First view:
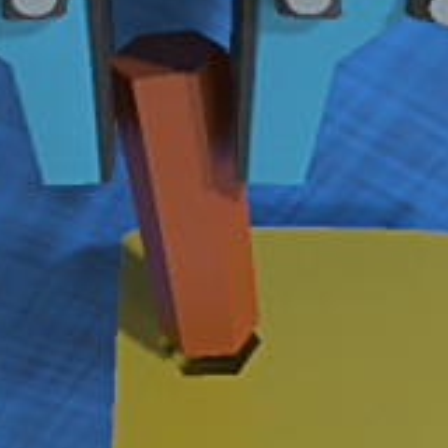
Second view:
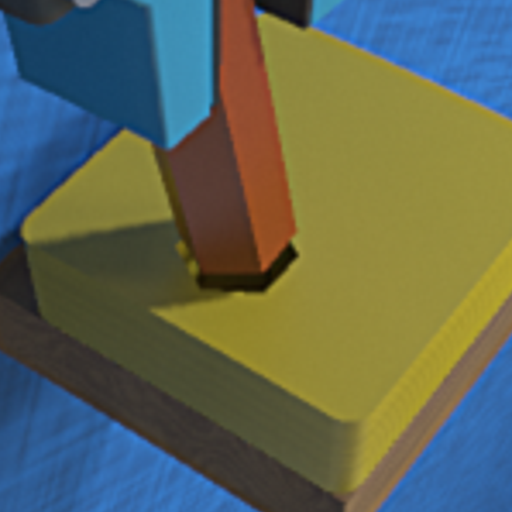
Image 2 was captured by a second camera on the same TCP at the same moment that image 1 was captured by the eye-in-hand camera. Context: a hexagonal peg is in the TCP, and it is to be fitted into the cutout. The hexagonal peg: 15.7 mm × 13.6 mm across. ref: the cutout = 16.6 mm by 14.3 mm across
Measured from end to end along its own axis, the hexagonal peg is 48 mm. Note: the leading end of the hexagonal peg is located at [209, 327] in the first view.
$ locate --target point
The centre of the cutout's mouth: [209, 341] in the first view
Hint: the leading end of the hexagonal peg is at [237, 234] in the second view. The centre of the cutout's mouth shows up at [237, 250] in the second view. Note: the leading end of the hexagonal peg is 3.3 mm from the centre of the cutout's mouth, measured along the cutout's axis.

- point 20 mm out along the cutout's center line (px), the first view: [209, 250]
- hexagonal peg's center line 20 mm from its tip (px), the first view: [193, 226]
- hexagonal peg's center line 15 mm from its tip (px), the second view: [218, 156]
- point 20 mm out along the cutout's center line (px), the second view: [236, 142]
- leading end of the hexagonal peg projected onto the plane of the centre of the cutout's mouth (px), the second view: [237, 251]
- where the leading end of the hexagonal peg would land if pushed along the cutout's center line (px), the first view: [209, 341]

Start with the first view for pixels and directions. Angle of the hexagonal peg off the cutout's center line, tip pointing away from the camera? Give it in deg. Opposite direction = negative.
-5.8

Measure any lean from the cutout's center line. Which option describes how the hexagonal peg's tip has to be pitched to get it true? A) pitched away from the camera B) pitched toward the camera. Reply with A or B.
A

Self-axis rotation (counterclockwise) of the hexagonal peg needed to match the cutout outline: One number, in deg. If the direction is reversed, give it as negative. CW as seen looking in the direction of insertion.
0.0

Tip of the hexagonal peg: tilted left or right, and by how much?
Right by 6.3°

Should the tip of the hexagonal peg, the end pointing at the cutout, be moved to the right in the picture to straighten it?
No

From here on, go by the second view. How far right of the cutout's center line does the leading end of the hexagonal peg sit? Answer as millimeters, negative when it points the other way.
0.1

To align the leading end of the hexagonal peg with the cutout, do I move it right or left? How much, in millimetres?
0.1 mm left
